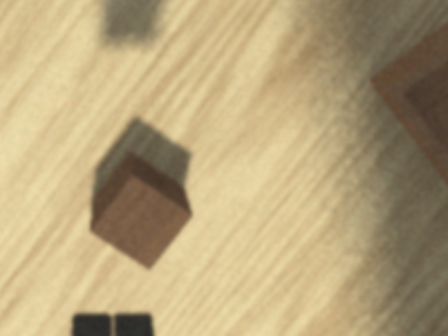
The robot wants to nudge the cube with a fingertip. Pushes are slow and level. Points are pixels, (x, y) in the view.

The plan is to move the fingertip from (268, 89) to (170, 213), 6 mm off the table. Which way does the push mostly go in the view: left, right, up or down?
down

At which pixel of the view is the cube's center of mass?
(139, 208)

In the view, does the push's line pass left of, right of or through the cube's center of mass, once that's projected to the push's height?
Right of it

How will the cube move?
It slides, and turns clockwise by about 45° (seen from above).
